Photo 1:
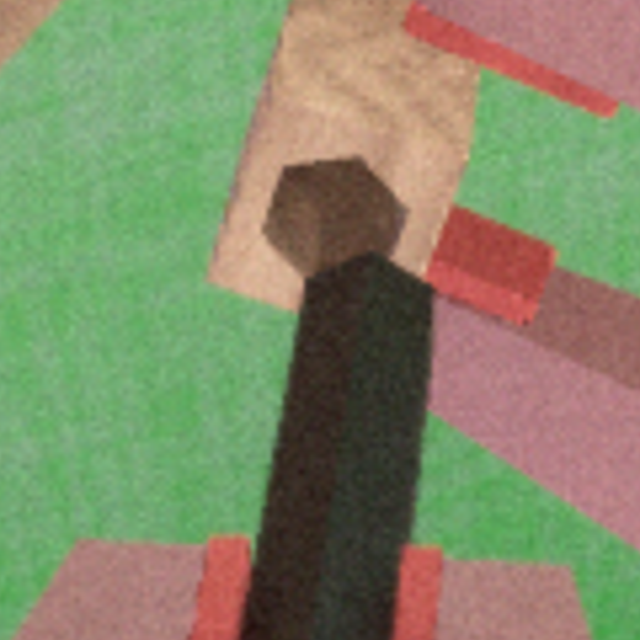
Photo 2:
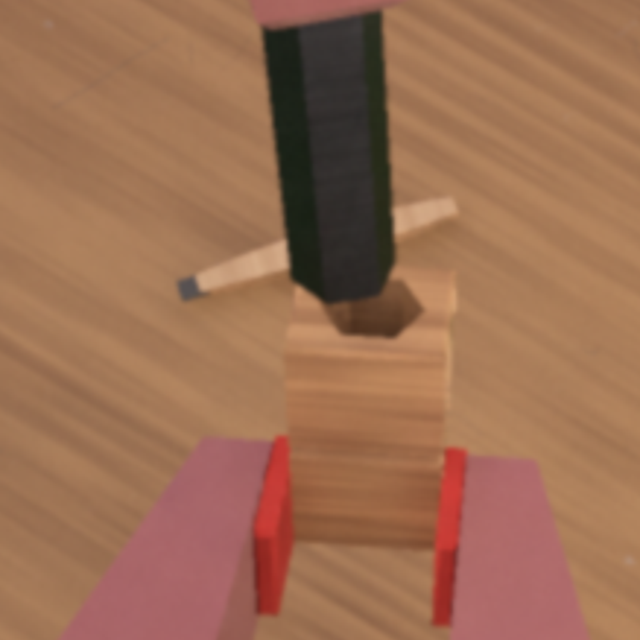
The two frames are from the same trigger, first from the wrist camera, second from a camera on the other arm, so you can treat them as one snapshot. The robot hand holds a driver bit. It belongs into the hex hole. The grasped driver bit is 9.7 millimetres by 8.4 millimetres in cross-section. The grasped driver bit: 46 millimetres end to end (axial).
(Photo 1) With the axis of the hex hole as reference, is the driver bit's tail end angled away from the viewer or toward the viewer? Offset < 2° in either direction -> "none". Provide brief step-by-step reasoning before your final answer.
Tip at (370, 311)
30 mm back along its center line: (332, 568)
If it were straight, that would be at (330, 544)
The difference has a component of 23.5 px away from the viewer
At about 14.9 px/mm, that's 23.5 / 14.9 = 1.6 mm
Its tail end leans asin(1.6 / 30) = 3° that way, so its tip points toward the viewer
=> away
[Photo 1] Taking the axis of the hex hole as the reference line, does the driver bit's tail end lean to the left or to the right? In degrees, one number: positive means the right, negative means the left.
+1
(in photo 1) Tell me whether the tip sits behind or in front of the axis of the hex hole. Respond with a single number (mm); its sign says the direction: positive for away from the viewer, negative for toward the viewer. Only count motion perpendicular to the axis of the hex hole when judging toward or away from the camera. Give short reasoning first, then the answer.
Photo 1: tip at (370, 311), hex hole at (334, 222)
Photo 2: tip at (344, 276), hex hole at (372, 306)
Let g be the gap along the axis, d the offset away from photo 1's camera, and s the offset to the right in photo 1
s ≈ 3.4 mm
In photo 1 it looks 5.1 mm out along the axis: 0.43 g + 0.9 d - 0.02 s = 5.1
In photo 2 it looks 2.7 mm out along the axis: 0.77 g - 0.03 d - 0.64 s = 2.7
Solving: g = 6.4 mm, d = 2.7 mm
=> +2.7
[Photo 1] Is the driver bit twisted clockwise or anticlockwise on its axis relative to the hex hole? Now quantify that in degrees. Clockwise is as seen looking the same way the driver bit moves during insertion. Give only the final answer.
18° anticlockwise
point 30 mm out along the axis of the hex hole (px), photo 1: (290, 438)
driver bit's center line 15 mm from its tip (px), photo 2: (332, 136)
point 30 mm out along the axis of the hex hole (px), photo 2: (371, 22)
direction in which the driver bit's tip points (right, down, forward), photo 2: [-0.02, 0.68, 0.73]
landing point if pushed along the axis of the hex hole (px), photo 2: (345, 330)
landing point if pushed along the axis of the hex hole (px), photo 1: (378, 268)
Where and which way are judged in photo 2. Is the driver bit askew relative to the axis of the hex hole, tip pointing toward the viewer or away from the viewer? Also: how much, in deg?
1° away
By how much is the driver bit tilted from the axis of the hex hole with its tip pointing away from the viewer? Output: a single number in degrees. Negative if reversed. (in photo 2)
+1
